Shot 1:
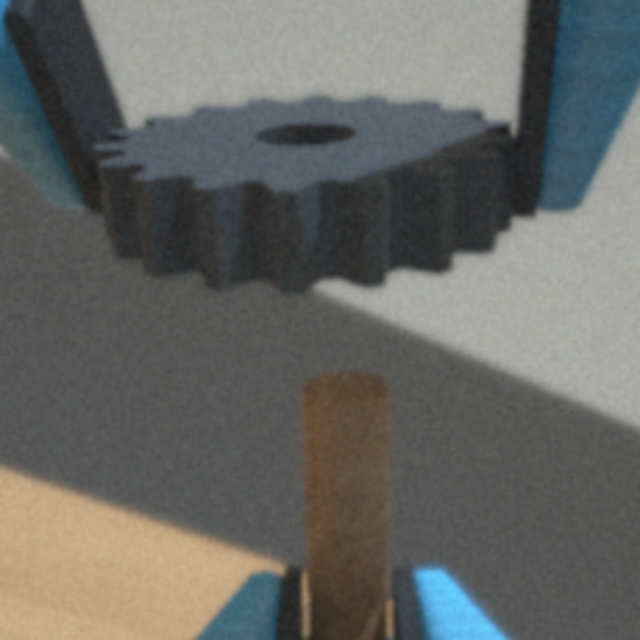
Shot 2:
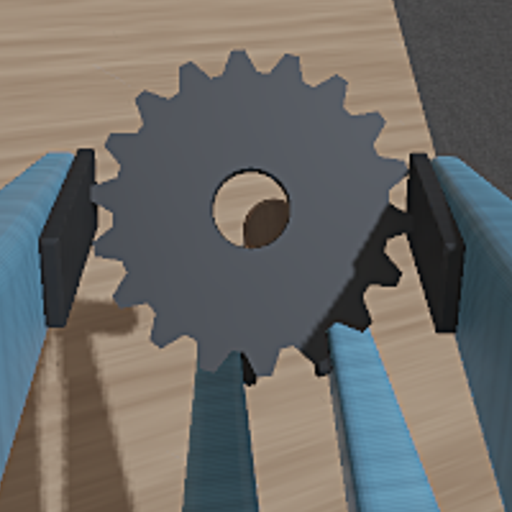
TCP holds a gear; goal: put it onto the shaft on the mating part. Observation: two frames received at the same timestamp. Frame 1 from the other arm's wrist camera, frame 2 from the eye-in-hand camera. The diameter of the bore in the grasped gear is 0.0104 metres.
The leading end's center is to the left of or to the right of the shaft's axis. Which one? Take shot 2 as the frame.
left
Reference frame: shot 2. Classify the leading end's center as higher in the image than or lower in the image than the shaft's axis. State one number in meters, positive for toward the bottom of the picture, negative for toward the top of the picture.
0.0001
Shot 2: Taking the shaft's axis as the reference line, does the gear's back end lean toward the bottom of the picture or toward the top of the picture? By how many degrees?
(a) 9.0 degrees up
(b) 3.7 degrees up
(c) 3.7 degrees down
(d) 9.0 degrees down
d
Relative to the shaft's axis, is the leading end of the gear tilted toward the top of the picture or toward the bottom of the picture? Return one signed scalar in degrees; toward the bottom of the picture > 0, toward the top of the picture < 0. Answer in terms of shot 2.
-9.0
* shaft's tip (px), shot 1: (346, 381)
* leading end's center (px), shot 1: (309, 222)
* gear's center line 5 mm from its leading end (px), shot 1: (307, 174)
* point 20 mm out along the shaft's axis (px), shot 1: (344, 197)
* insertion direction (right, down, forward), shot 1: [0.01, 0.92, 0.38]
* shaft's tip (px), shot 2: (274, 229)
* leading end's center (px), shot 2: (250, 210)
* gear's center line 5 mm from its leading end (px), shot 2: (250, 209)
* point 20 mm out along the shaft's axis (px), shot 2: (278, 205)
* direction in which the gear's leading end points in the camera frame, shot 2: [0.02, 0.17, 0.98]
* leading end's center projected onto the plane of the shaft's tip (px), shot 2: (251, 230)
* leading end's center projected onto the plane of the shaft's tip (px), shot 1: (313, 381)
